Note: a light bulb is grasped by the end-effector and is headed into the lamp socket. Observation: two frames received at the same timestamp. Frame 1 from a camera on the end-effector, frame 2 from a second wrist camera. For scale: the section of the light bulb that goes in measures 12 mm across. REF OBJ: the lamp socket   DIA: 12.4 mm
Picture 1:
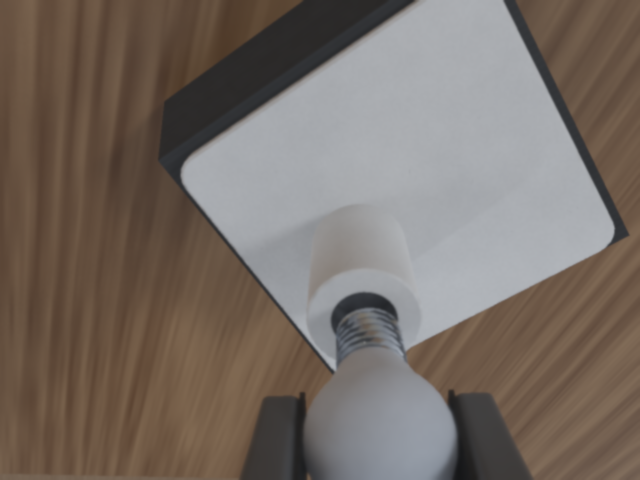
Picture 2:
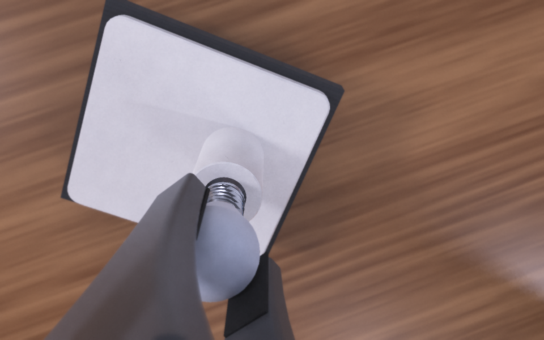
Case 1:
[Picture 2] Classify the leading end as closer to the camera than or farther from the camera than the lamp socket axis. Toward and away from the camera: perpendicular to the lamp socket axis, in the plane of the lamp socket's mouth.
closer
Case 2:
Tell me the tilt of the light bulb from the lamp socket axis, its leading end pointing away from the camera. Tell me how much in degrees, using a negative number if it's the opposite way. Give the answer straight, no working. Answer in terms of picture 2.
0
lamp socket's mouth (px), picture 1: (364, 320)
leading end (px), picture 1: (368, 334)
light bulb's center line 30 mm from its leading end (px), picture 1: (381, 467)
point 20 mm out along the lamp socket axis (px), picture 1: (370, 394)
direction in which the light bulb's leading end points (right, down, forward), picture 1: [0.02, -0.44, 0.90]
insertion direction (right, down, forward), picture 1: [0.02, -0.44, 0.90]
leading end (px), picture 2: (223, 200)
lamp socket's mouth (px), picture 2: (224, 197)
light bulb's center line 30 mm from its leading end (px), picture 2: (209, 264)
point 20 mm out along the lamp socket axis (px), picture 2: (216, 235)
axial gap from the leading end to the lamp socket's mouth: 3.5 mm
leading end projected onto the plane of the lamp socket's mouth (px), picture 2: (224, 194)
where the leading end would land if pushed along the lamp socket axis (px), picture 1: (367, 323)
